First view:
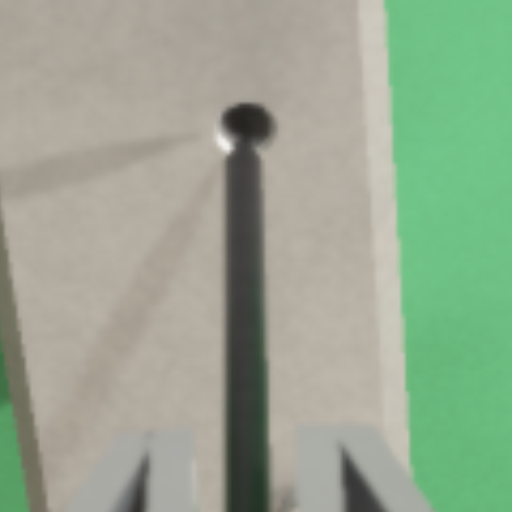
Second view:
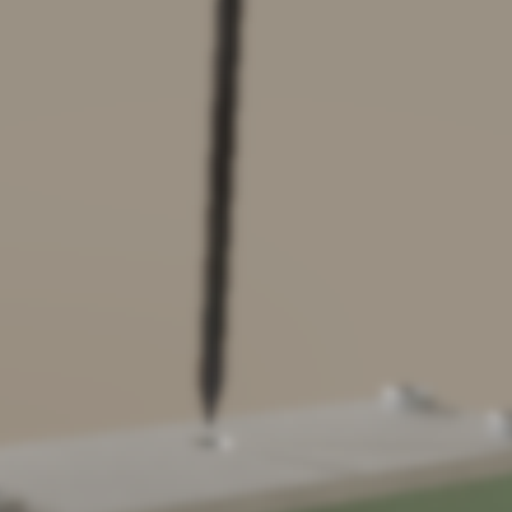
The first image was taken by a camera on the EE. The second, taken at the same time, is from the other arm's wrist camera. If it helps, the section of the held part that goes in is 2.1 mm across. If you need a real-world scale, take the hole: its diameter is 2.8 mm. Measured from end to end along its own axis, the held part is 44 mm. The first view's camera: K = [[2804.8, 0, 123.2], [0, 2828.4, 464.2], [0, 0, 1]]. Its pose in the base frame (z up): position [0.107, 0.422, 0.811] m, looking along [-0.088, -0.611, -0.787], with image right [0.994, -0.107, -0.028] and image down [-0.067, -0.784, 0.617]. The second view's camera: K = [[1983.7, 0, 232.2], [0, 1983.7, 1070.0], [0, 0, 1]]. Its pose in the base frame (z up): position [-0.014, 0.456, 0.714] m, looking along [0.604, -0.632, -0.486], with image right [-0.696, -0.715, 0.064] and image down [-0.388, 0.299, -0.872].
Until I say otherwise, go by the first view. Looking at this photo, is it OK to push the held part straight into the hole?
Yes. It's lined up and straight, so push it straight in.
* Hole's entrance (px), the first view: (245, 128)
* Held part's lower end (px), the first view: (242, 135)
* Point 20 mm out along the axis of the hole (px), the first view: (248, 348)
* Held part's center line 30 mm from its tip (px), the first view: (247, 484)
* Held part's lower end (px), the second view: (209, 427)
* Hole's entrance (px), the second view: (210, 442)
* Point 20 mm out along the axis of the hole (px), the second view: (225, 165)
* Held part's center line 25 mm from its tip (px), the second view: (226, 72)
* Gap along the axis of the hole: 1 mm
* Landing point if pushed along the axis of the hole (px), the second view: (208, 443)
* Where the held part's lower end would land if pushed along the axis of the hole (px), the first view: (242, 123)

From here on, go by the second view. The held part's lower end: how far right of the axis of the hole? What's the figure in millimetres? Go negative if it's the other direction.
0

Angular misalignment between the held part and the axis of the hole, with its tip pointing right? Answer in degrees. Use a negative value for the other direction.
+1

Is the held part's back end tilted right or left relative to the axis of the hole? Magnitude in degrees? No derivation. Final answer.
Left, 1°
